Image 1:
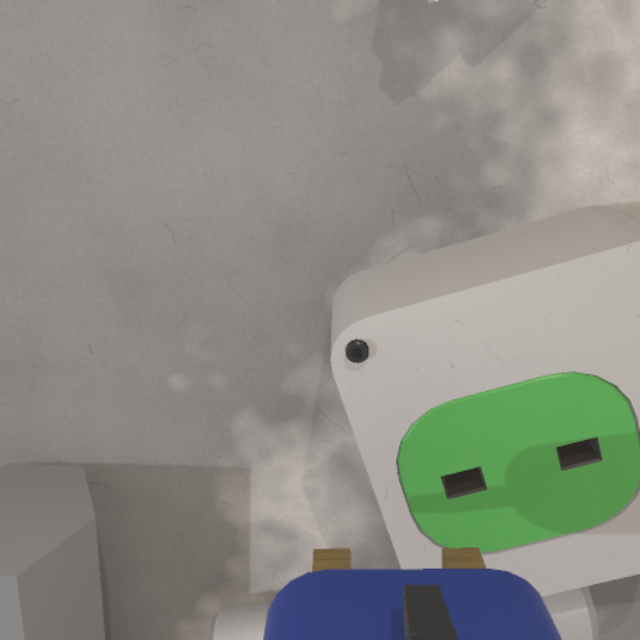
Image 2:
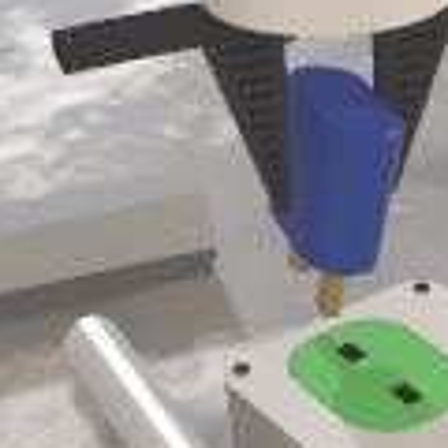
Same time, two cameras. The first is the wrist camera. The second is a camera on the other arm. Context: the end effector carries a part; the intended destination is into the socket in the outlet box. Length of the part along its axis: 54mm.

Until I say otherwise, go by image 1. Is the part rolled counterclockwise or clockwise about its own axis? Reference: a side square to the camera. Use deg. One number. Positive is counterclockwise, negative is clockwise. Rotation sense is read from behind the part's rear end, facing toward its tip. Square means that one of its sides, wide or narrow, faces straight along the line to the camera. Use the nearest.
-9
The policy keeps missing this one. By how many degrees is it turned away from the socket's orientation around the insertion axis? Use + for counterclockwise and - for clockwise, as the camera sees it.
-17°
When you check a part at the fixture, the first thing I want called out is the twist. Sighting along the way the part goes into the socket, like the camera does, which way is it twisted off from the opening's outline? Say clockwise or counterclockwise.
clockwise
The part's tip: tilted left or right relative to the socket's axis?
left
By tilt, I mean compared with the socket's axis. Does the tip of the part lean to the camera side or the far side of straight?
It leans to the far side, by 11°.
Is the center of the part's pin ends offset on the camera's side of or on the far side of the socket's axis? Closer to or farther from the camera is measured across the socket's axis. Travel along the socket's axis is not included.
far side
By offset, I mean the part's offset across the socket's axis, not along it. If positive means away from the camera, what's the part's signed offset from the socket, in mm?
+1.7 mm
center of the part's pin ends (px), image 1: (395, 557)
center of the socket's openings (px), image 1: (521, 468)
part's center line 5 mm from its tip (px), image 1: (398, 577)
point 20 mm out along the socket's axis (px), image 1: (558, 556)
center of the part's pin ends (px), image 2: (311, 289)
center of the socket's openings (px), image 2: (378, 372)
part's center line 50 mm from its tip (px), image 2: (343, 111)
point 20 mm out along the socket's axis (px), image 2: (377, 306)
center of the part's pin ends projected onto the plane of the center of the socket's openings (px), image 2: (313, 327)
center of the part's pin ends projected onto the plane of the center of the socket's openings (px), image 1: (390, 505)
